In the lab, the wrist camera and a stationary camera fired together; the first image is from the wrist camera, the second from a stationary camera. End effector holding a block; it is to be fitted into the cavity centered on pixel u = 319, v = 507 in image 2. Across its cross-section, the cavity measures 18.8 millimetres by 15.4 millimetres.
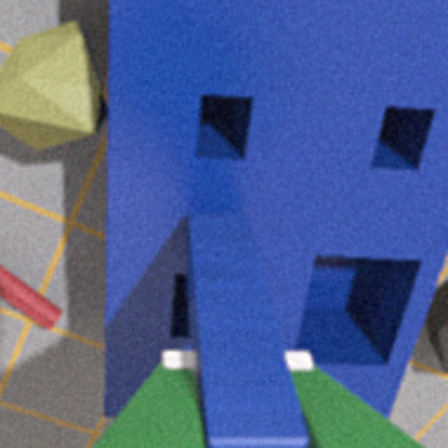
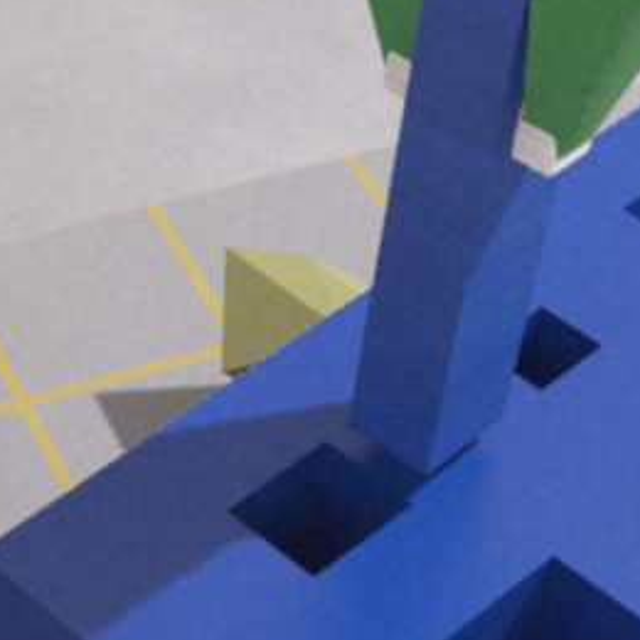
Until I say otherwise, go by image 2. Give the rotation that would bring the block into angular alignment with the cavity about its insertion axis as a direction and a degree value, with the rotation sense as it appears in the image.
clockwise 3 deg
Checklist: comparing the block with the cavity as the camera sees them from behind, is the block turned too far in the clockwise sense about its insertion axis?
No
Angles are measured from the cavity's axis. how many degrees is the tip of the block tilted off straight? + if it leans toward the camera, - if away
+4°
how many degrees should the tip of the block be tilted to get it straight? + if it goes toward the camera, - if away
-4°
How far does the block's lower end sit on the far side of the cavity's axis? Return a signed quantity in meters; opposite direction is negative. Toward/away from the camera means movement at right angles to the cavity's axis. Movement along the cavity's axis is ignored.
0.0145
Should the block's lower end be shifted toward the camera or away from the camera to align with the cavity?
Toward
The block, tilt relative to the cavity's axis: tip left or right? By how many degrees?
Left, 1°
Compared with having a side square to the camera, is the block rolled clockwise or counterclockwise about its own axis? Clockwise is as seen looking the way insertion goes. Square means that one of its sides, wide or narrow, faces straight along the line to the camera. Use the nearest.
Clockwise
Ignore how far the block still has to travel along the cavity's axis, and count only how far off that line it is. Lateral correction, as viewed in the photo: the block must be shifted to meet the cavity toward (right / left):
Left
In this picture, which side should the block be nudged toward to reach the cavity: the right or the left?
It should be nudged toward the left.
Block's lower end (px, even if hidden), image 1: (216, 247)
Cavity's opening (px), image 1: (202, 307)
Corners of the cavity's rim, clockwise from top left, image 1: (174, 273), (238, 276), (229, 339), (169, 337)
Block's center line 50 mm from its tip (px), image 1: (235, 370)
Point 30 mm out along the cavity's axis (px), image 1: (212, 383)
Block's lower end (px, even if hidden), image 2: (424, 424)
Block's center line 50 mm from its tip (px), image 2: (489, 106)
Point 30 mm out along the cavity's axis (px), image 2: (345, 338)
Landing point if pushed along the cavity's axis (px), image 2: (421, 442)
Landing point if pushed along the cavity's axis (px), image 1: (215, 240)
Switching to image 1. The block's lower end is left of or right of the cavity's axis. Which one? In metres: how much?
Right, 0.0053 m
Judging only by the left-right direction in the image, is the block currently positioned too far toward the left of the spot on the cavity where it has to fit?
No
